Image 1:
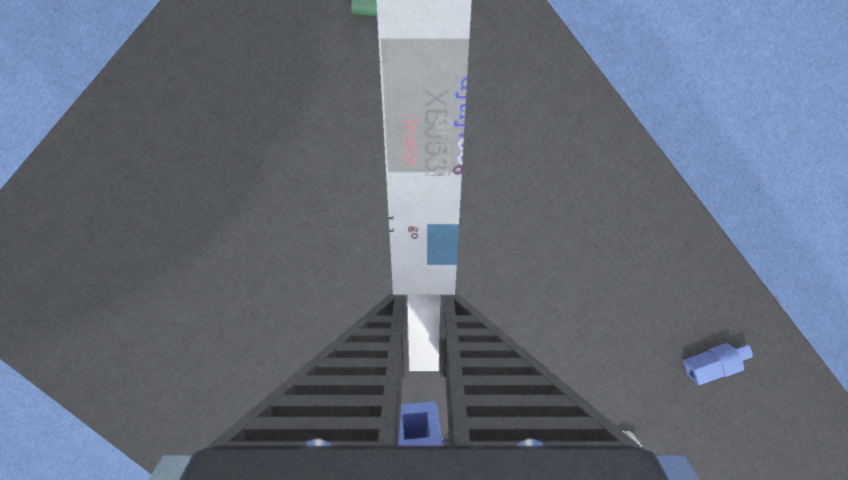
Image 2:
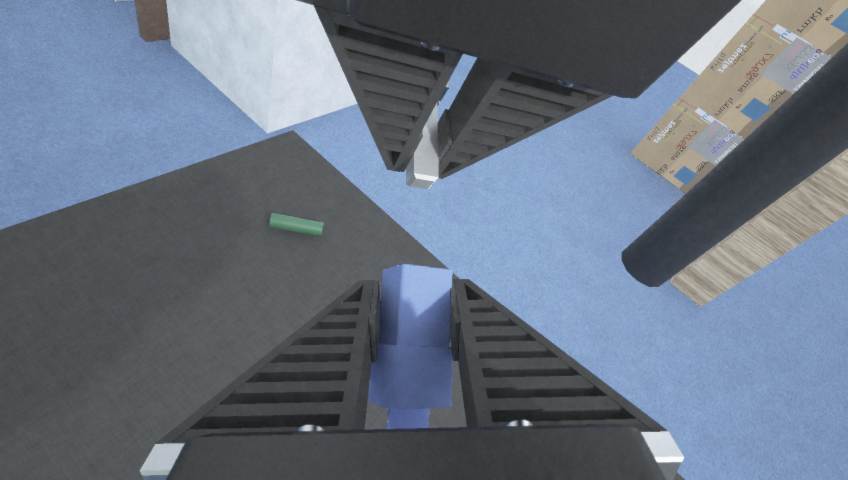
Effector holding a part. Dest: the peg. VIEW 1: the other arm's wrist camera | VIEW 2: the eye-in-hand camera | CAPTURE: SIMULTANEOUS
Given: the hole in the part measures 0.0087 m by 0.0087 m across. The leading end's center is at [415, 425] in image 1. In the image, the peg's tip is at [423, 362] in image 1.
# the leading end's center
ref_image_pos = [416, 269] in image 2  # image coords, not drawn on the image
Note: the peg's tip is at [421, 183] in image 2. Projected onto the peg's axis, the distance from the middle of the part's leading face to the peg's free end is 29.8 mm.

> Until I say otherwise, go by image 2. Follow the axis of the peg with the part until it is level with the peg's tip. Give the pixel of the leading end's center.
[416, 179]
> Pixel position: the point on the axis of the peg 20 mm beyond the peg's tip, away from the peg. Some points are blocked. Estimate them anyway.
[422, 241]
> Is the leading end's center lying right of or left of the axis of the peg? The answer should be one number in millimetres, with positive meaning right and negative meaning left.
-1.7
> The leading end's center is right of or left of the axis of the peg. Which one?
Left
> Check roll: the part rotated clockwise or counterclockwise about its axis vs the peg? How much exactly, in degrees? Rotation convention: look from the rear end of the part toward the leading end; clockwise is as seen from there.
Clockwise, 6 degrees
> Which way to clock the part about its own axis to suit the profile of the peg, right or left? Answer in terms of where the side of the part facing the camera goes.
Left
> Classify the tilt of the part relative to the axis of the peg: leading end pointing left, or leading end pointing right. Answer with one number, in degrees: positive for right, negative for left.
3
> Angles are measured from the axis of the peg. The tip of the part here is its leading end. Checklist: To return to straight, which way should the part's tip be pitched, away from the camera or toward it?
The tip should be pitched 7° away from the camera.
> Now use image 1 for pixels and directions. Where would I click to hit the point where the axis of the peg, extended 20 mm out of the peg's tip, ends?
[423, 401]
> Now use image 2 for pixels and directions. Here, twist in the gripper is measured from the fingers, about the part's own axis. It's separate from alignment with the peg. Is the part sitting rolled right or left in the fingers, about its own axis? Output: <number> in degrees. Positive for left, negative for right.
-25
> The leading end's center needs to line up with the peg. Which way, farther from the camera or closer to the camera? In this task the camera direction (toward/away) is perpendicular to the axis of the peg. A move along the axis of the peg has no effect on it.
Farther
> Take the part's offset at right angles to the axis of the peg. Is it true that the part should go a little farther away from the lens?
Yes
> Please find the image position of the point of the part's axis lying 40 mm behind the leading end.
[408, 412]
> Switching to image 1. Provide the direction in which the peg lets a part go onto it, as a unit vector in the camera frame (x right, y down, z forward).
[0.00, -0.82, -0.57]
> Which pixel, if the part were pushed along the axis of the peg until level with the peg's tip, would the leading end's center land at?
[414, 368]
